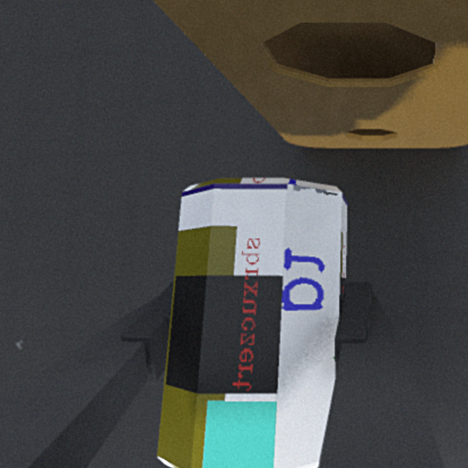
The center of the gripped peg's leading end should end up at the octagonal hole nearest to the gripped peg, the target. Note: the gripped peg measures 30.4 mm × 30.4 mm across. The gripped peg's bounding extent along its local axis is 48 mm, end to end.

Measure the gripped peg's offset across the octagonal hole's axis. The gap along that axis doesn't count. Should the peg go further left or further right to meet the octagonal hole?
right
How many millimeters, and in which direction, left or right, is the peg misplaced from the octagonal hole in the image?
16 mm, left
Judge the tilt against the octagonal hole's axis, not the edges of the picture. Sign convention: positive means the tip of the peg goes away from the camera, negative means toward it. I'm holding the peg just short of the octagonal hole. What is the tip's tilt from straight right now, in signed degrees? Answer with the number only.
2
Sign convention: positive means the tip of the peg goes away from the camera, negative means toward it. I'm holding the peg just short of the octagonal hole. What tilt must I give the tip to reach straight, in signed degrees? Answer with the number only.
-2
